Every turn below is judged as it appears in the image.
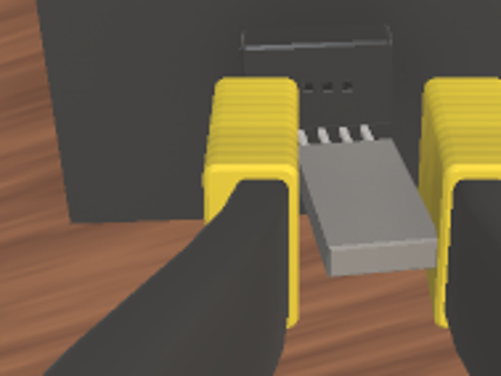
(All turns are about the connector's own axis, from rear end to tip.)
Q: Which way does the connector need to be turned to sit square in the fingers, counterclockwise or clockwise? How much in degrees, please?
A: 0 deg
